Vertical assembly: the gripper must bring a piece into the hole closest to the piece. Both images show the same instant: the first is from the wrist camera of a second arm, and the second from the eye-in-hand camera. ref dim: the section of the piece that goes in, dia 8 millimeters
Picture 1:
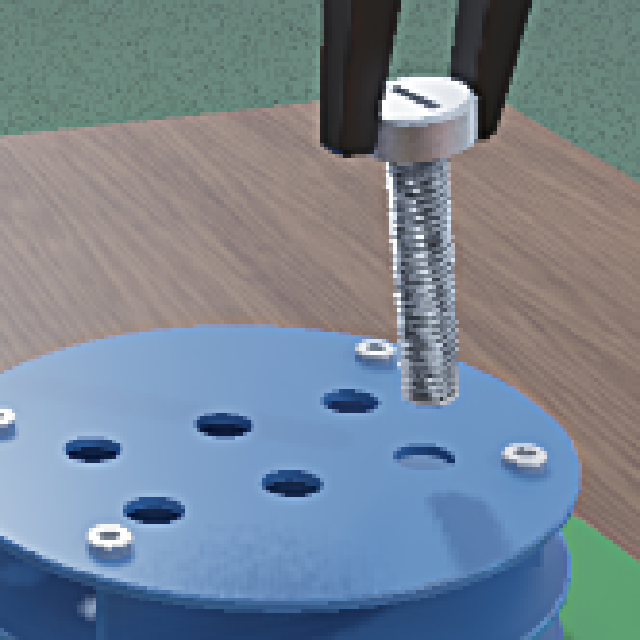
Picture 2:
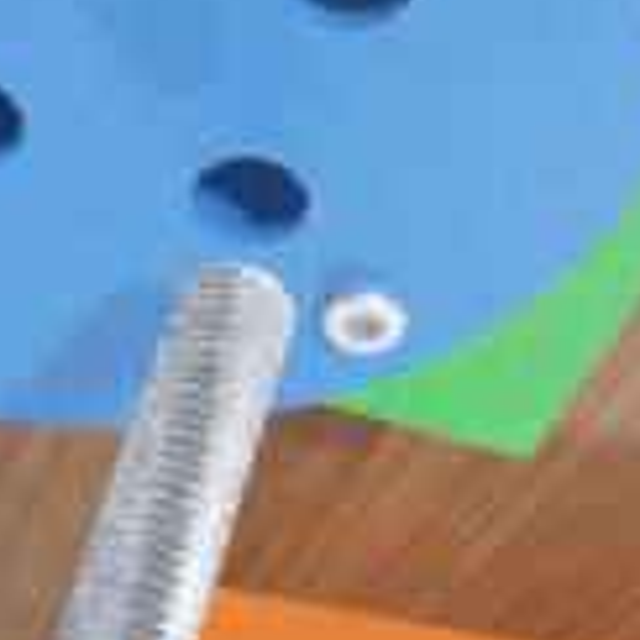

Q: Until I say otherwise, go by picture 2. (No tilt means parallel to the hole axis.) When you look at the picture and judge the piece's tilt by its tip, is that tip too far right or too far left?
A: The tip is too far right.
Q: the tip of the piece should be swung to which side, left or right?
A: left
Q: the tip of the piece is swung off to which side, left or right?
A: right
